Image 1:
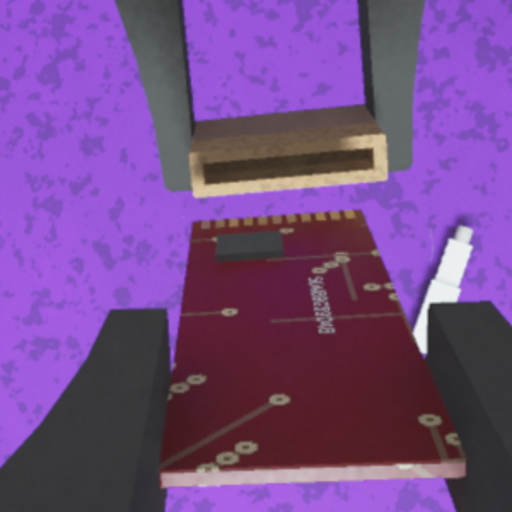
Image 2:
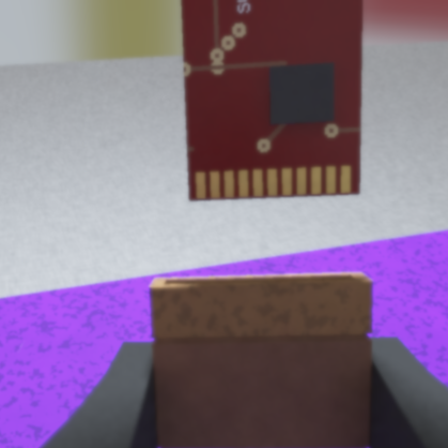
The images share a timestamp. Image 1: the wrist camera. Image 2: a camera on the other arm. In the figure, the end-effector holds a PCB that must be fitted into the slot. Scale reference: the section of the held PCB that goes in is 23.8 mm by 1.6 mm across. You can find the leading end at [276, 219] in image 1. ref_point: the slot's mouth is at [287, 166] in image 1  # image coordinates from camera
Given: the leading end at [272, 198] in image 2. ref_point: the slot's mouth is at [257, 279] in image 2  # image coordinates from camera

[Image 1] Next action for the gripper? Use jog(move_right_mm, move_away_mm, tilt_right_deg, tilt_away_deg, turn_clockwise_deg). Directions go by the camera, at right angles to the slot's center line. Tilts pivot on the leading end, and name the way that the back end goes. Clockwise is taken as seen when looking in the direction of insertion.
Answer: jog(2.9, -4.5, 0, 0, -1)
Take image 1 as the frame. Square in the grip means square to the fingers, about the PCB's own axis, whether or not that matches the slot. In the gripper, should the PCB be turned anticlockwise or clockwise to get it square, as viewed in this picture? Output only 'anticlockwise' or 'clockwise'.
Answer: clockwise
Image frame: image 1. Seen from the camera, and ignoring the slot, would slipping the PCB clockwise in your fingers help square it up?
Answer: Yes
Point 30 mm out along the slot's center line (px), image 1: [300, 230]
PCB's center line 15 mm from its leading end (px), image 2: [271, 87]
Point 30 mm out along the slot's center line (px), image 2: [253, 48]
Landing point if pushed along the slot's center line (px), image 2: [273, 273]
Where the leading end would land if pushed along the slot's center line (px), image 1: [273, 197]
